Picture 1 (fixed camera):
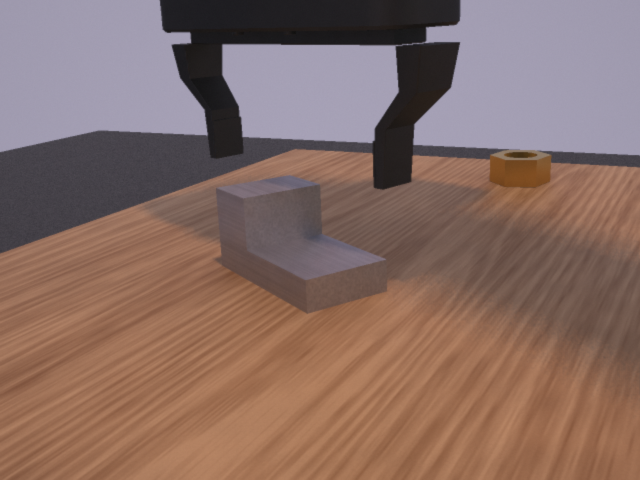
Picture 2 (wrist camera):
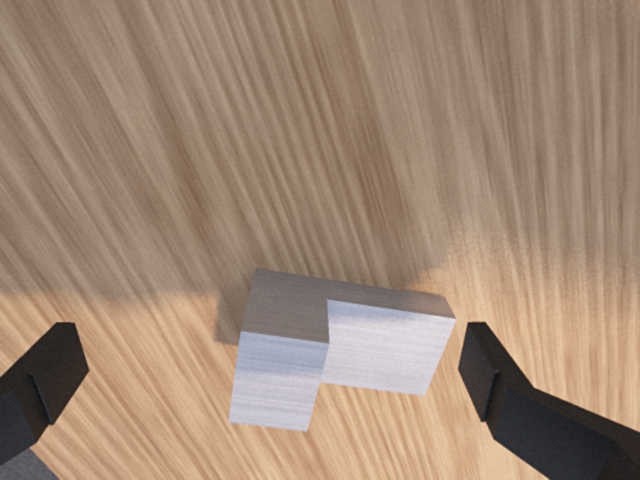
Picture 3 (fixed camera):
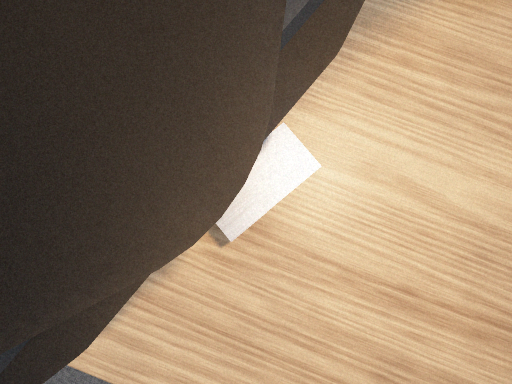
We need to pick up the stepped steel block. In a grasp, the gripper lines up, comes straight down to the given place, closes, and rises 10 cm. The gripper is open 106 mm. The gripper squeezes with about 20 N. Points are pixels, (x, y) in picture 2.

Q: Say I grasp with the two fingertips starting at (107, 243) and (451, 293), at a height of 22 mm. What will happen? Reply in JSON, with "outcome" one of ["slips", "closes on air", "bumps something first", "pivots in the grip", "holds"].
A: {"outcome": "closes on air"}
